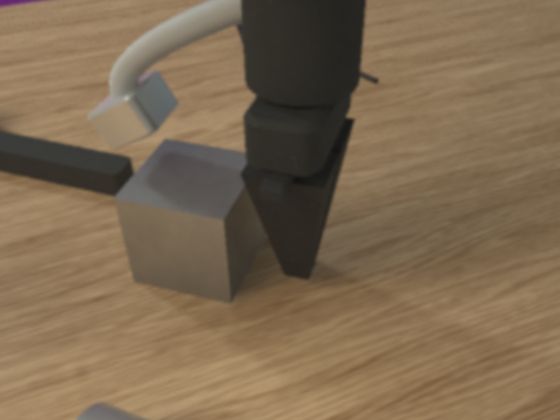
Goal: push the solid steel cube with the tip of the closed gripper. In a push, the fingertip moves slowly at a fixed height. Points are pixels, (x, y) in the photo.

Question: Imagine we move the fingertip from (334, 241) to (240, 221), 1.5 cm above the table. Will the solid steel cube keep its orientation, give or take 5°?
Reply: No.
